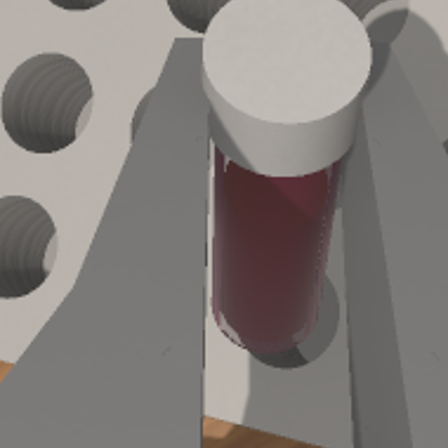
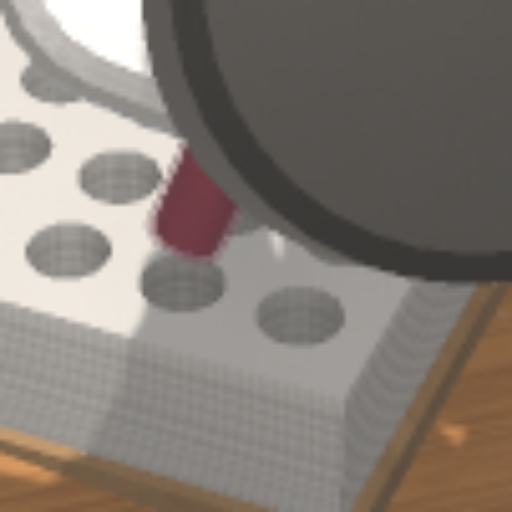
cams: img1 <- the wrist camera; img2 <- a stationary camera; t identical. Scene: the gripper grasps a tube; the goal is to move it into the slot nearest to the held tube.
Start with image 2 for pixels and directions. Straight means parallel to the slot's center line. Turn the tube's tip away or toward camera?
away

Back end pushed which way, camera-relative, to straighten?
Toward the camera.

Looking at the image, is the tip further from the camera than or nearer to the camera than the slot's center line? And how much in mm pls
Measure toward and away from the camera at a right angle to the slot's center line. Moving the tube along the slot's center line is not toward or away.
0.2 mm further
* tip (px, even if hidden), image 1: [265, 307]
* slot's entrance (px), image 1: [286, 312]
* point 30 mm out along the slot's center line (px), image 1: [193, 294]
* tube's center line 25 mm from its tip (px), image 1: [274, 197]
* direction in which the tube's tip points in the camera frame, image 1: [-0.02, 0.54, 0.84]
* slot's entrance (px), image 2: [182, 282]
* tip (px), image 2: [181, 245]
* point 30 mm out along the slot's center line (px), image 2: [181, 123]
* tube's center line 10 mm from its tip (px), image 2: [207, 185]
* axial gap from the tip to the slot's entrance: 7.1 mm
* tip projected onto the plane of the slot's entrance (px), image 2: [181, 281]
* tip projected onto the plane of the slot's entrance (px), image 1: [284, 311]
